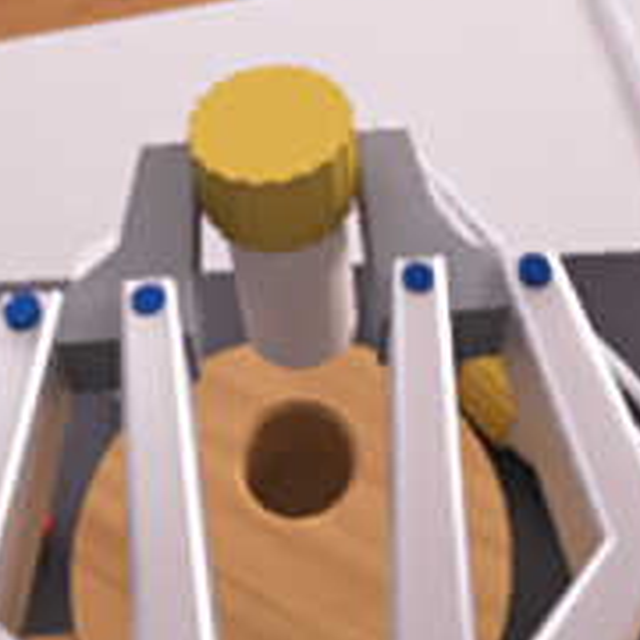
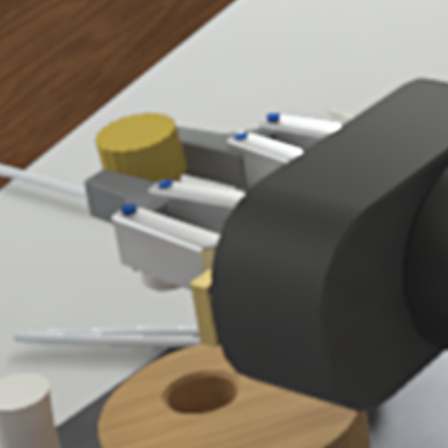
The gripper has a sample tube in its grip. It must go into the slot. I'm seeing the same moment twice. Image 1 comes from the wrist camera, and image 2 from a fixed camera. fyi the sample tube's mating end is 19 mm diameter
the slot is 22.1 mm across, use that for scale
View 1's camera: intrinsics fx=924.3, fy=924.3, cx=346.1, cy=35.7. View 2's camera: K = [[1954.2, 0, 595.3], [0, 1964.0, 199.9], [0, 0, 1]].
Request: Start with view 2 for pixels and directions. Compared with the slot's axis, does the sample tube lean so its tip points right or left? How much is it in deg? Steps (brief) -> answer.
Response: Tip at (172, 275)
30 mm back along its center line: (150, 190)
If it were straight, that would be at (157, 187)
The difference has a component of 6.8 px left
At about 3.46 px/mm, that's 6.8 / 3.46 = 2.0 mm
Its tail end leans asin(2.0 / 30) = 4° that way, so its tip points right
=> 4 degrees right

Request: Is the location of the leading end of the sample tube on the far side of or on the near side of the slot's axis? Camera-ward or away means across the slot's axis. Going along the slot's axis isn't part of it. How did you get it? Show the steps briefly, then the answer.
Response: View 2: tip at (172, 275), slot at (202, 391)
View 1: tip at (301, 323), slot at (297, 458)
Let g be the gap along the axis, d the offset away from view 2's camera, and s the offset to the right in view 2
s ≈ -2.5 mm
In view 2 it looks 36.1 mm out along the axis: 0.85 g + 0.53 d = 36.1
In view 1 it looks 1.8 mm across the axis (right is positive): 0.69 d + 0.72 s = 1.8
Solving: g = 39.2 mm, d = 5.2 mm
=> Far side

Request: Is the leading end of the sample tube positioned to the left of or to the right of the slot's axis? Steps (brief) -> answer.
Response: Tip at (172, 275), slot at (202, 391)
Gap along the axis ≈ 39.3 mm
Pushed straight in, it lands at (192, 384)
Its miss has a component of 8.0 px left
Scale that way ≈ 3.28 px/mm
Offset = 8.0 / 3.28 = 2.4 mm
=> Left

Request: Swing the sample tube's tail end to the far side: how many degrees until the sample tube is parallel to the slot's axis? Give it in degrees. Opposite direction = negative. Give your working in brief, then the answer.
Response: Tip at (172, 275)
30 mm back along its center line: (150, 190)
If it were straight, that would be at (157, 187)
The difference has a component of 1.1 px to the near side
At about 1.49 px/mm, that's 1.1 / 1.49 = 0.7 mm
Its tail end leans asin(0.7 / 30) = 1° that way, so its tip points to the far side
=> 1

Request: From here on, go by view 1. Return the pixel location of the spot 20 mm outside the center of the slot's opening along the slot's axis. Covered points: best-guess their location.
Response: (295, 408)

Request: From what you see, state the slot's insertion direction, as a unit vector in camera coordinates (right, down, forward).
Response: [-0.01, 0.76, 0.65]

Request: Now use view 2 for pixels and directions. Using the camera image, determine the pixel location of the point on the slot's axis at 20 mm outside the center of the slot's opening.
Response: (192, 337)

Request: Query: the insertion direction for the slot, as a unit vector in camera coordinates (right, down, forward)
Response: [0.06, 0.88, 0.47]

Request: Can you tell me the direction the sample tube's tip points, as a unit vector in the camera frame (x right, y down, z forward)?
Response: [0.11, 0.86, 0.50]

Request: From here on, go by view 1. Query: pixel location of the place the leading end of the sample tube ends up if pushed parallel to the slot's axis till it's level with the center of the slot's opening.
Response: (305, 431)

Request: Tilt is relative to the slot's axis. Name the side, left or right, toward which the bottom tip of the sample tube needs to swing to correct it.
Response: left

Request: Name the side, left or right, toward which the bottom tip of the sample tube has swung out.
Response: right
